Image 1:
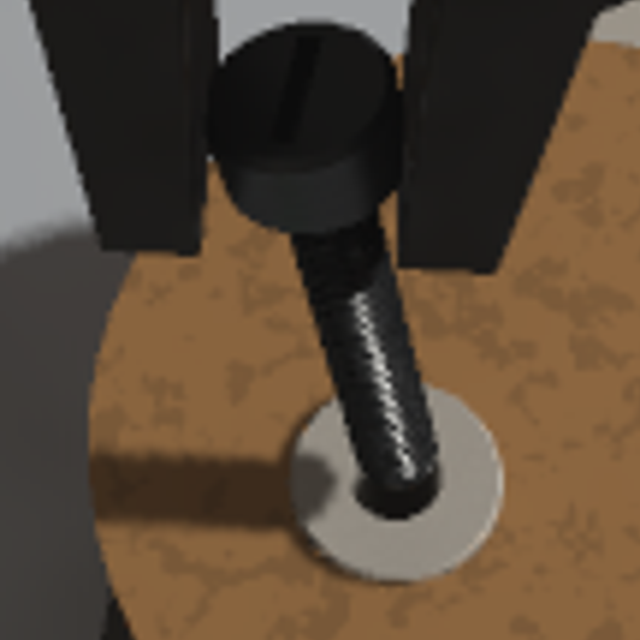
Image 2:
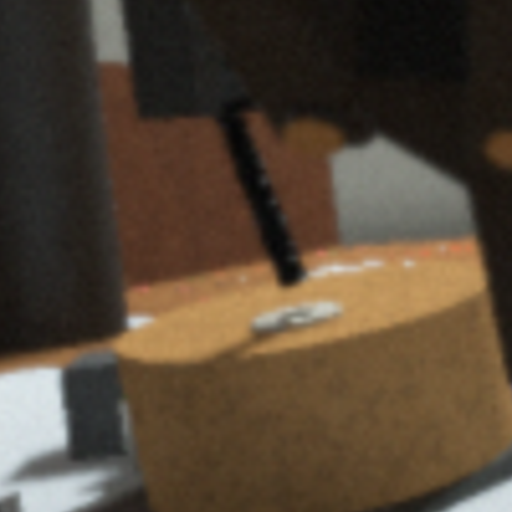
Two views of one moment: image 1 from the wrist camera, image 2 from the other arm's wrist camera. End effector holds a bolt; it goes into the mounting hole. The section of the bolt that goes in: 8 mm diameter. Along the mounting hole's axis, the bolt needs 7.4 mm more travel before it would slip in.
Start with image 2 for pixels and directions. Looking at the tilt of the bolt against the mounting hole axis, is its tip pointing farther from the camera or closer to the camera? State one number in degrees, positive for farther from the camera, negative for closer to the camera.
2

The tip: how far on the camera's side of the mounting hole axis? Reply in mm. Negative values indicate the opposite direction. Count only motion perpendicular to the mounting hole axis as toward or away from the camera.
0.4

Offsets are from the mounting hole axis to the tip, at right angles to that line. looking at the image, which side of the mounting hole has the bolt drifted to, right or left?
right

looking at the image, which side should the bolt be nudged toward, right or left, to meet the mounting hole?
left

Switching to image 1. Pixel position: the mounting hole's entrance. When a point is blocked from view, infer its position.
[395, 475]

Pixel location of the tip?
[397, 455]

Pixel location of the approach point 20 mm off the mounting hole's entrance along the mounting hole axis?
[391, 386]

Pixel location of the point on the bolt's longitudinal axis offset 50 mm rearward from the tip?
[304, 115]

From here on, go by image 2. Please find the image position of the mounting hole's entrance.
[295, 314]

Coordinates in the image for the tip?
[294, 283]

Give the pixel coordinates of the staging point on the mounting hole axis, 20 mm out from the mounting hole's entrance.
[279, 231]

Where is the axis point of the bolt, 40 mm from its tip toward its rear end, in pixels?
[231, 122]

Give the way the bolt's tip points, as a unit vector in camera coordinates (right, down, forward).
[0.31, 0.91, 0.27]

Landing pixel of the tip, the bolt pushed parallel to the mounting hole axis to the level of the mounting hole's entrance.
[300, 313]

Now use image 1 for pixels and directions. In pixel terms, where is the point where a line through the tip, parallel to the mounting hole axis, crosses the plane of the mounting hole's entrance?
[398, 486]
